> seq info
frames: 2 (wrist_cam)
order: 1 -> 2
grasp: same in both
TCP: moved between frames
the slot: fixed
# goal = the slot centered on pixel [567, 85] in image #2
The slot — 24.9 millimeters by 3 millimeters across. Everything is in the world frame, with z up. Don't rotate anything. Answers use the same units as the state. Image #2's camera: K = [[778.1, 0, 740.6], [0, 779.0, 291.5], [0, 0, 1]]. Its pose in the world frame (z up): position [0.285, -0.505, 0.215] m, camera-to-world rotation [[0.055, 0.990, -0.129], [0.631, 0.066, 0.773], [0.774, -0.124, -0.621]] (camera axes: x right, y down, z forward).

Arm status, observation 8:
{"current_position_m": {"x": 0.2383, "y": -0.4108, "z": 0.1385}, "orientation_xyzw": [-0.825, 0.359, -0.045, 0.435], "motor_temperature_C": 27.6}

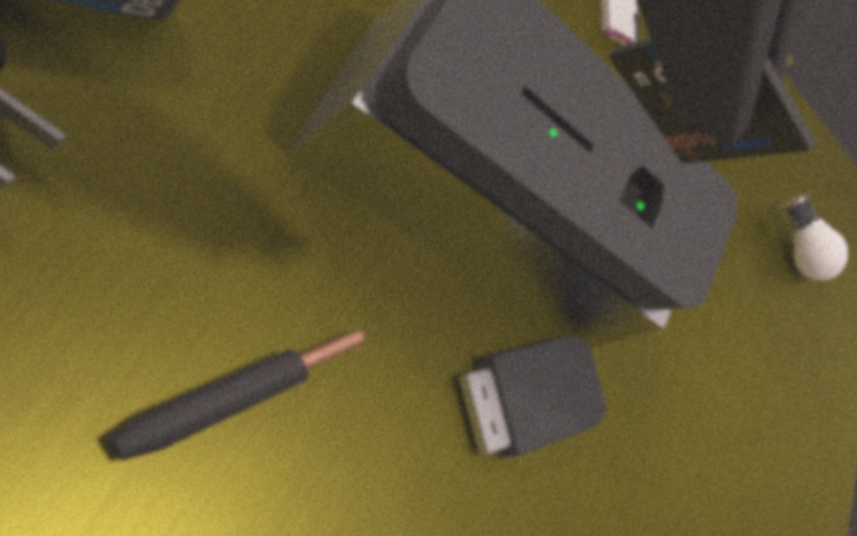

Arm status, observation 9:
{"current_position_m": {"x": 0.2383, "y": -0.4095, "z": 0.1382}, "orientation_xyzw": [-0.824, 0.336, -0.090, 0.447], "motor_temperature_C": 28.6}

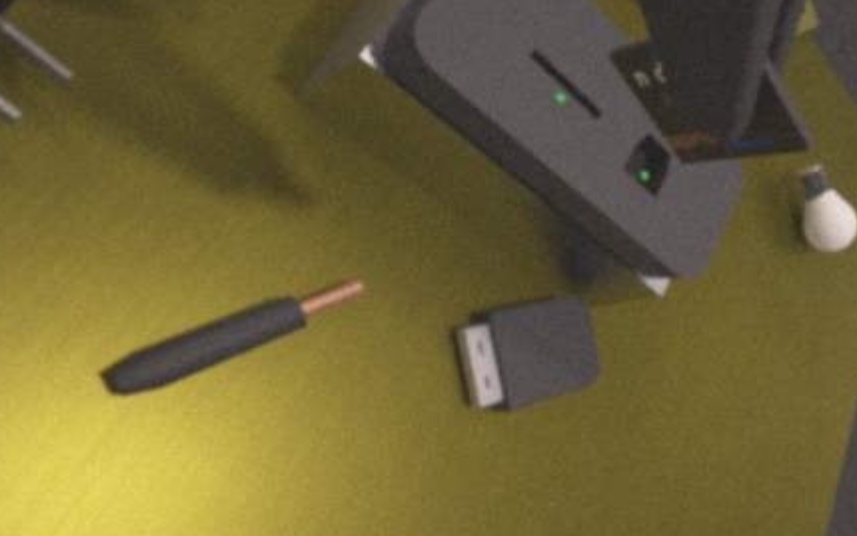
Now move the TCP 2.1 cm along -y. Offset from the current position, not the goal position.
{"x": 0.0000, "y": -0.0210, "z": 0.0000}
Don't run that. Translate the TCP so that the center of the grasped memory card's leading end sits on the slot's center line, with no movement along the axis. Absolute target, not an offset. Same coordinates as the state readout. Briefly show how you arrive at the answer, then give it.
Now at {"x": 0.2383, "y": -0.4095, "z": 0.1382}
Move by {"x": -0.0215, "y": 0.0256, "z": 0.0053}
x: 0.2383 - 0.0215 = 0.2168
y: -0.4095 + 0.0256 = -0.3839
z: 0.1382 + 0.0053 = 0.1435
So: {"x": 0.2168, "y": -0.3839, "z": 0.1435}
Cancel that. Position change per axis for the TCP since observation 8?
{"x": 0.0000, "y": 0.0013, "z": -0.0003}
